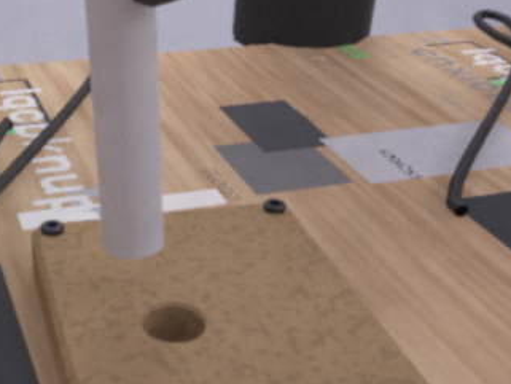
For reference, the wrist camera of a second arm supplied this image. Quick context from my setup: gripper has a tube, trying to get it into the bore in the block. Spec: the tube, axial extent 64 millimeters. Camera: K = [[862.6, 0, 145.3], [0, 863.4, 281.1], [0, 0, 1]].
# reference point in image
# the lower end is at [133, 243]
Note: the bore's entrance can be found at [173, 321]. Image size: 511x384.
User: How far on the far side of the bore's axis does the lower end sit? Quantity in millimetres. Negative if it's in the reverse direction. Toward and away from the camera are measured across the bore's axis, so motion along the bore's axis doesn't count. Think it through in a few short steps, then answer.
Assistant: Lower end at [133, 243], bore at [173, 321]
Gap along the axis ≈ 13.7 mm
Pushed straight in, it lands at [132, 294]
Its miss has a component of 25.2 px away from the camera
Scale that way ≈ 2.52 px/mm
Offset = 25.2 / 2.52 = 10.0 mm
Answer: 10.0
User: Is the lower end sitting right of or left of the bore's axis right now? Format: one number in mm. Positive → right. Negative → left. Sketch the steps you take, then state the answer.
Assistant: Lower end at [133, 243], bore at [173, 321]
Gap along the axis ≈ 13.7 mm
Pushed straight in, it lands at [132, 294]
Its miss has a component of 42.6 px left
Scale that way ≈ 4.42 px/mm
Offset = 42.6 / 4.42 = 9.6 mm
Answer: -9.6
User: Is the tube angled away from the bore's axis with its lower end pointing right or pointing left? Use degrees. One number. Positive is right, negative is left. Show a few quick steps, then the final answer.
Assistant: Lower end at [133, 243]
50 mm back along its center line: [121, 15]
If it were straight, that would be at [137, 18]
The difference has a component of 16.3 px left
At about 5.21 px/mm, that's 16.3 / 5.21 = 3.1 mm
Its tail end leans asin(3.1 / 50) = 4° that way, so its lower end points right
Answer: 4
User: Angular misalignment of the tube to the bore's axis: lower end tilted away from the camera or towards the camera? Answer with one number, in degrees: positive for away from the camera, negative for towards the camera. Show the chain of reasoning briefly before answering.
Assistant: If it were straight, the tube would be seen about 59° from end-on
It's seen about 62° from end-on
Its tail end leans 62 - 59 = 3° away from the camera, so its lower end points towards the camera
Answer: -3
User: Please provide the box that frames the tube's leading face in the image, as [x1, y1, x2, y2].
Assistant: [102, 229, 163, 258]
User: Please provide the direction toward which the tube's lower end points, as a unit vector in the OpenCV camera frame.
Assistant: [0.04, 0.86, 0.51]
